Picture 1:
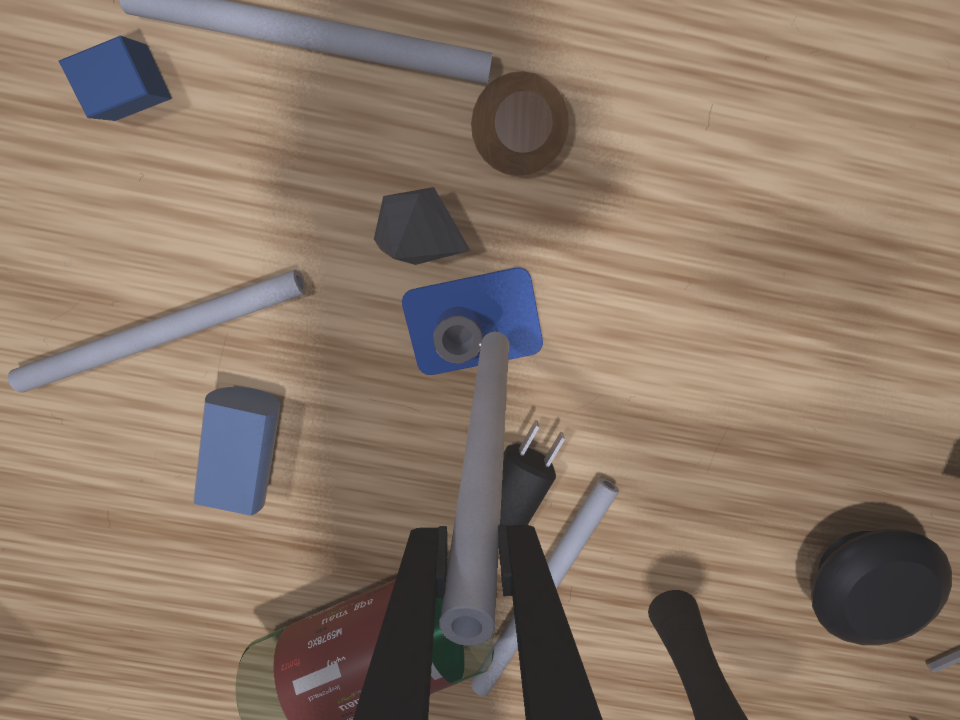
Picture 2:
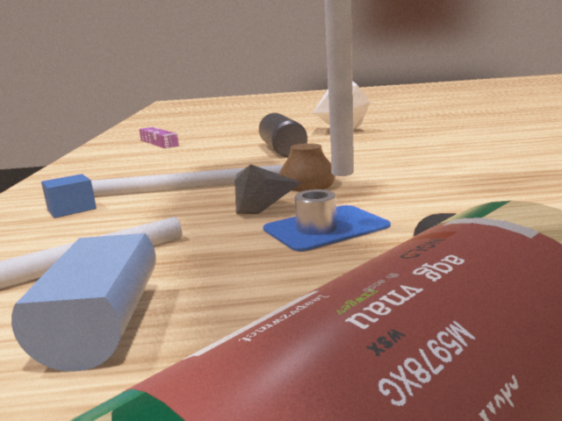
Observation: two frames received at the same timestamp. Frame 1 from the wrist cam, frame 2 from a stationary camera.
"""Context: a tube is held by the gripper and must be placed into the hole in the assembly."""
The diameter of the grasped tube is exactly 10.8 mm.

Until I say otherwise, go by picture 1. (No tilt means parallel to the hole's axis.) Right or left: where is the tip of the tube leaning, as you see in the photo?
right
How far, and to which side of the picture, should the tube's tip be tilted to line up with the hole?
4° to the left
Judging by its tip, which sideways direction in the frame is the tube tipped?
Right
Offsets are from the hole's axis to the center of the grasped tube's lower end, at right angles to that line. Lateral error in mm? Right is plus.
14.9 mm
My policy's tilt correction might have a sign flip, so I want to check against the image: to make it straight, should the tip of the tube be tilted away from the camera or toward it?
The tip should be tilted away from the camera.
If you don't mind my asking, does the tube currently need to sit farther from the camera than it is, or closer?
farther
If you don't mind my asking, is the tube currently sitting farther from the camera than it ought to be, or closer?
closer
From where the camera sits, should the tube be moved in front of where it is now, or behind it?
behind
